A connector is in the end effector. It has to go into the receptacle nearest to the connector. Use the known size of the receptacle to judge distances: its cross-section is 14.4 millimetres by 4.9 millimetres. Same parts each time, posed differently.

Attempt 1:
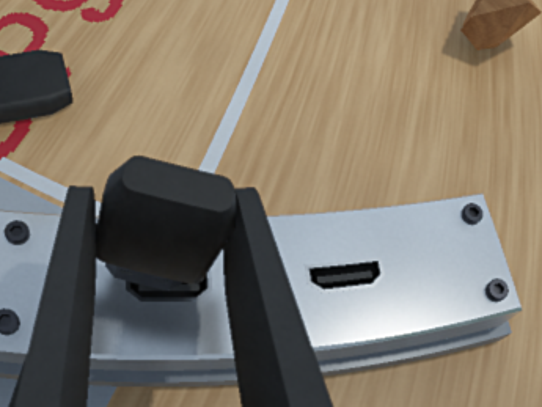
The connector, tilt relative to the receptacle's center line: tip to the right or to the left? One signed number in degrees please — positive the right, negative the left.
-8
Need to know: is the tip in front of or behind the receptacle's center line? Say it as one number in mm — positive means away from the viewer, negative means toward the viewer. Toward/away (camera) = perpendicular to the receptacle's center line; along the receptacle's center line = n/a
1
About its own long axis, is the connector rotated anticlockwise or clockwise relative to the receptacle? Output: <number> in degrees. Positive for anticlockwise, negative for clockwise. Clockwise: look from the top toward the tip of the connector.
-12
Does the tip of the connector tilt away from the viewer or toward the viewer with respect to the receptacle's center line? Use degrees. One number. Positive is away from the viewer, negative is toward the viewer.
-1
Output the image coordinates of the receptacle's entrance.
(169, 286)

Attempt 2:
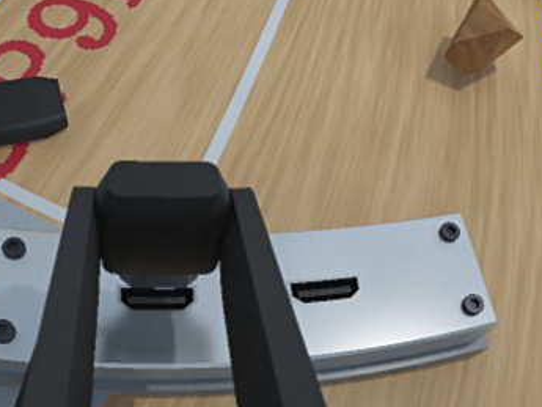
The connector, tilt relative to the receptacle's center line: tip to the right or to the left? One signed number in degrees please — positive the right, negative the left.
0
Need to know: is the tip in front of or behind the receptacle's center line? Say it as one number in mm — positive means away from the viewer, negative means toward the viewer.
0
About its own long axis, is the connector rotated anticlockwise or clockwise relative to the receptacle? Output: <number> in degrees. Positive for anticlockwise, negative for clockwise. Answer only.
0
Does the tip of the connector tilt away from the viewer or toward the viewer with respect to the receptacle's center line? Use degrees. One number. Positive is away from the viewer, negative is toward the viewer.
0
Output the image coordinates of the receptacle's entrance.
(157, 299)

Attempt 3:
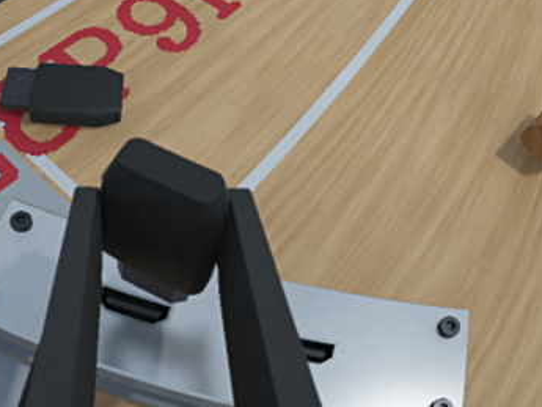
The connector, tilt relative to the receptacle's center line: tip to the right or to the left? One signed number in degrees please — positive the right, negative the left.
-4
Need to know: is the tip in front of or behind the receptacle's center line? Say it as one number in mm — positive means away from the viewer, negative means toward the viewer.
-1
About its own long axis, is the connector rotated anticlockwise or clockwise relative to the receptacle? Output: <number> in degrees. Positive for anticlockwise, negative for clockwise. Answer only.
-11
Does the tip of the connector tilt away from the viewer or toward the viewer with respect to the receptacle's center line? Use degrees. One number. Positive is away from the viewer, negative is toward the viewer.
-6
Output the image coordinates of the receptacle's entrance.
(133, 306)

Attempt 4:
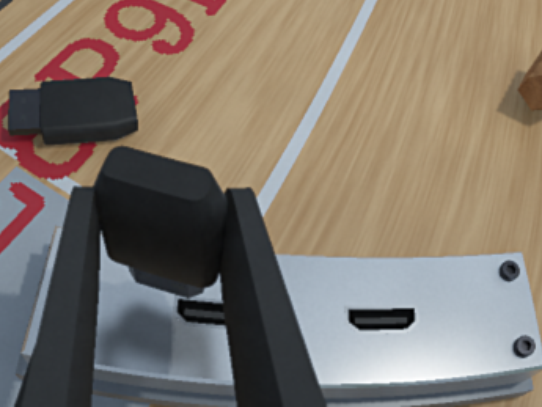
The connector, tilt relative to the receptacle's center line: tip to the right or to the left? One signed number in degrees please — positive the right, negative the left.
5
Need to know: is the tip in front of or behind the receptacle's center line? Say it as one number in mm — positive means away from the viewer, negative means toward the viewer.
0
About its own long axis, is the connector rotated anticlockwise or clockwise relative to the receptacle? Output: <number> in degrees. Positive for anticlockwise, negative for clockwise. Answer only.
-13
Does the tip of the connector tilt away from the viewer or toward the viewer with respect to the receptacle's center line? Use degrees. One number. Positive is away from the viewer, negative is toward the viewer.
-2
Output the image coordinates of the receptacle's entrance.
(213, 313)

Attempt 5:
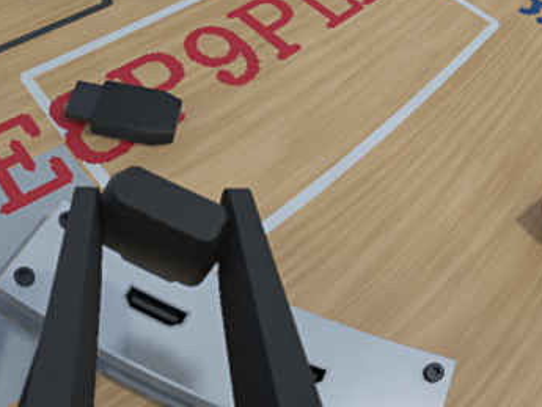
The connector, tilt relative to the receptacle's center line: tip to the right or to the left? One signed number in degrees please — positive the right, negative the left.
-4
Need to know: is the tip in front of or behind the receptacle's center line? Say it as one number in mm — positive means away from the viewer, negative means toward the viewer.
-2
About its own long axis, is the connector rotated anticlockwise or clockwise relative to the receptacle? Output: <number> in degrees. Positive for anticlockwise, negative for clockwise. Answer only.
3
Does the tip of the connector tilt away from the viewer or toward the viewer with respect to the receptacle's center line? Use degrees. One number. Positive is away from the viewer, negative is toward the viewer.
11
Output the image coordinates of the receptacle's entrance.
(154, 308)

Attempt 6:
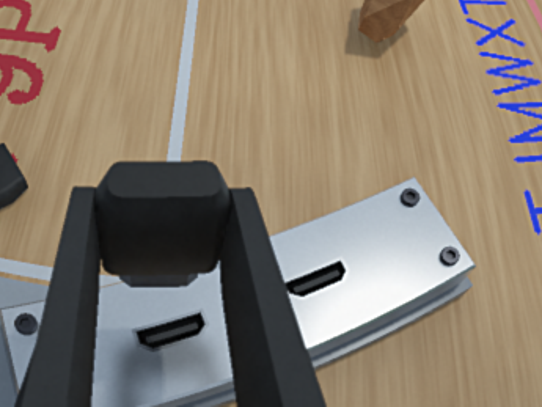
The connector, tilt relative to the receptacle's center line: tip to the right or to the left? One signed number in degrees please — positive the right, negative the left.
-3
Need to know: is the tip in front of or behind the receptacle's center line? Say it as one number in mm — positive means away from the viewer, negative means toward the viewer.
4
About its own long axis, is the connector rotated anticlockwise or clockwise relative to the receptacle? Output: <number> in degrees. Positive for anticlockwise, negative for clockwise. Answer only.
-16
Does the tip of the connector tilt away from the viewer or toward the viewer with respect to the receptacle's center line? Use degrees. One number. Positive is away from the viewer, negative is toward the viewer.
-1
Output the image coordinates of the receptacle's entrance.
(172, 332)

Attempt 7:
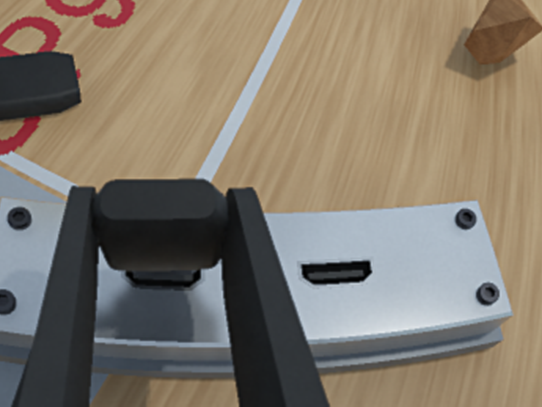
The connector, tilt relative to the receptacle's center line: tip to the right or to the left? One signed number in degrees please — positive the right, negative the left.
2
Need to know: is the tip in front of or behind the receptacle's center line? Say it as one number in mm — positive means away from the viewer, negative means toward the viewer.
0
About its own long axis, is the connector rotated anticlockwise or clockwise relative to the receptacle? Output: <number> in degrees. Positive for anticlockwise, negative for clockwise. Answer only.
3
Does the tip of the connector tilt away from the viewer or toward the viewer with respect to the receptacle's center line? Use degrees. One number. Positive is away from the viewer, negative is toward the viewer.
10
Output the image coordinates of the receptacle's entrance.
(163, 275)

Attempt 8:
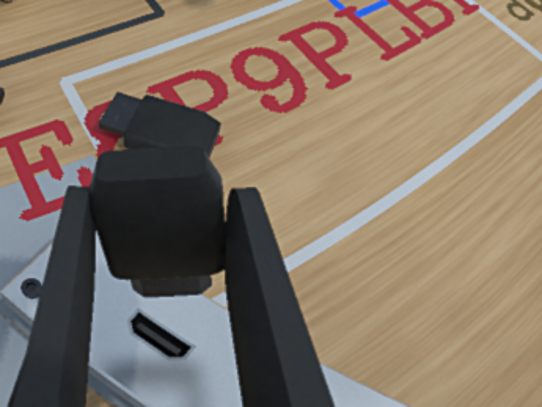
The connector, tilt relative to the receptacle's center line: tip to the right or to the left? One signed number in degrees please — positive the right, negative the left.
8
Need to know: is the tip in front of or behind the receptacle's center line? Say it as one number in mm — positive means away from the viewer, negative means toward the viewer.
0
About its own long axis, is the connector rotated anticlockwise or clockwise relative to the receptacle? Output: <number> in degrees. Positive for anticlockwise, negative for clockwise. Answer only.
38
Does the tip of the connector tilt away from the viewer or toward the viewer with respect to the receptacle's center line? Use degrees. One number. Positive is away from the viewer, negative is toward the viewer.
-7
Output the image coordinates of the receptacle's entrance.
(158, 337)
